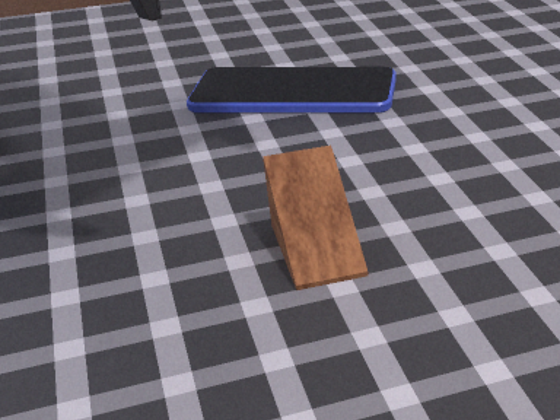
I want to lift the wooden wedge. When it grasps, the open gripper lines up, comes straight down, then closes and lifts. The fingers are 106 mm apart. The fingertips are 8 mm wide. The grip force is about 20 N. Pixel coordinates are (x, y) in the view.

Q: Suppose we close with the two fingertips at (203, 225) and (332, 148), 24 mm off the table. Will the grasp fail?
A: Yes
